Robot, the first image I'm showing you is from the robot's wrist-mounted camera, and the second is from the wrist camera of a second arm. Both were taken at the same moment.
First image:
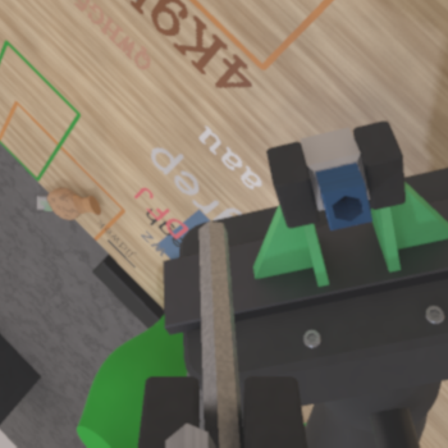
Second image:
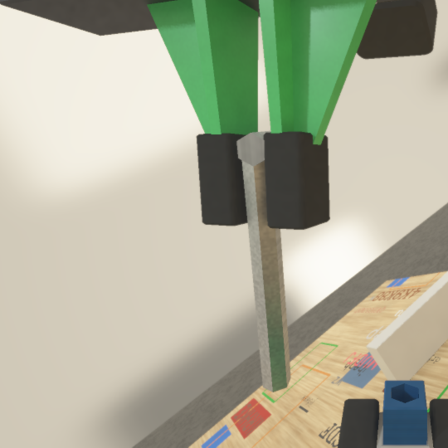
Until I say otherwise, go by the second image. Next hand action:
Swing the held Allen key's back end 7° away from the camera, pivoting on its leading end. Move the held Allen key 30.4 mm right and 8.2 mm toward the camera. Then push it straight in.
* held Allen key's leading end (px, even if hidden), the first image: (213, 229)
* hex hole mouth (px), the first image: (347, 208)
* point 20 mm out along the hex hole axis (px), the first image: (369, 271)
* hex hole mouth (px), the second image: (404, 392)
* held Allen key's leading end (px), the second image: (277, 383)
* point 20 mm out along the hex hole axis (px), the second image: (404, 312)
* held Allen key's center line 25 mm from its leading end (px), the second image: (269, 290)
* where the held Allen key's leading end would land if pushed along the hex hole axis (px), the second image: (277, 385)
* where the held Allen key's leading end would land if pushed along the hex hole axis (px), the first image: (213, 228)
